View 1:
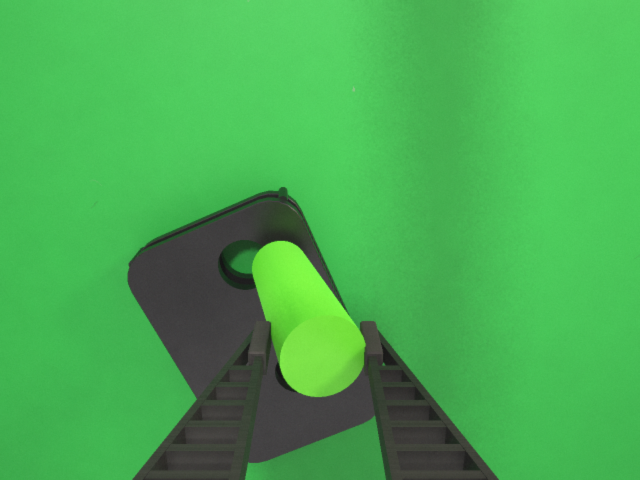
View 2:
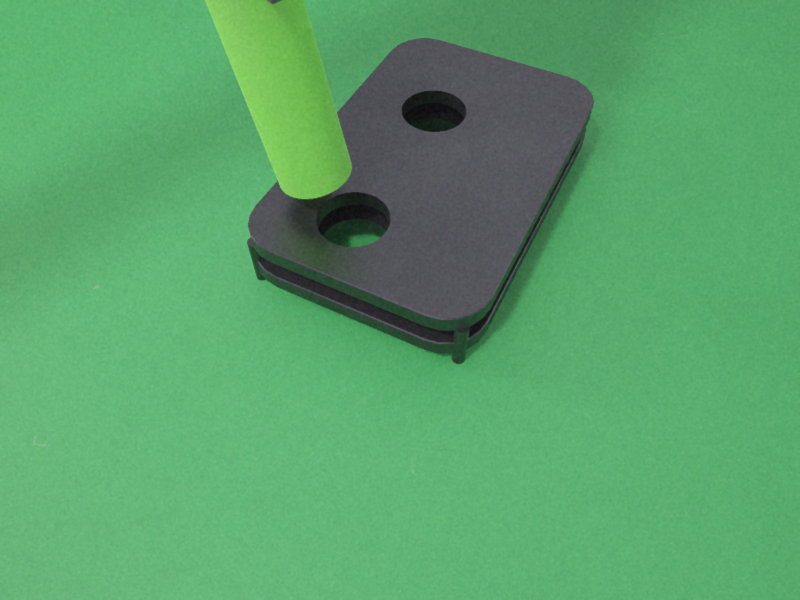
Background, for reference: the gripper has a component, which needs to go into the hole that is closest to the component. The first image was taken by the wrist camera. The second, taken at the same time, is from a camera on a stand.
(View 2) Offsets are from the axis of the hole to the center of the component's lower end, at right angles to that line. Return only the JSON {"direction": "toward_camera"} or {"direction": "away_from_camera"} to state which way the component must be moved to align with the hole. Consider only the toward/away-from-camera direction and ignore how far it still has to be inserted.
{"direction": "toward_camera"}
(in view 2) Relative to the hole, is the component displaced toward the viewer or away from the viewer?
Away from the viewer
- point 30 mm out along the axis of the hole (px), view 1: (239, 290)
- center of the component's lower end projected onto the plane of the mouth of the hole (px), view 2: (318, 195)
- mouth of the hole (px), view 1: (245, 265)
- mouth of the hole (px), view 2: (353, 218)
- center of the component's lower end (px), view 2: (315, 173)
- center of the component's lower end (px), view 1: (280, 267)
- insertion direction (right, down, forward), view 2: [0.00, 0.59, 0.81]
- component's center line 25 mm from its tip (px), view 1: (288, 284)
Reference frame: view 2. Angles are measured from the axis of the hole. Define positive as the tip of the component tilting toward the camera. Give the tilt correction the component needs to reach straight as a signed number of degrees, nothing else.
-4.9
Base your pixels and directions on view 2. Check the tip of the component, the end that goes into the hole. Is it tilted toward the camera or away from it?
Toward the camera
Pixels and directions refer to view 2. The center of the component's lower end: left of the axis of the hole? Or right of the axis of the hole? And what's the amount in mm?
11.9 mm left
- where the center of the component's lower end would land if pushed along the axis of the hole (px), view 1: (280, 259)
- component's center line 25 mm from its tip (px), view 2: (295, 115)
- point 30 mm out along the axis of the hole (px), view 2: (348, 156)
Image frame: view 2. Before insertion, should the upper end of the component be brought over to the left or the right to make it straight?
right
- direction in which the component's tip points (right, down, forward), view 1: [-0.21, -0.22, 0.95]
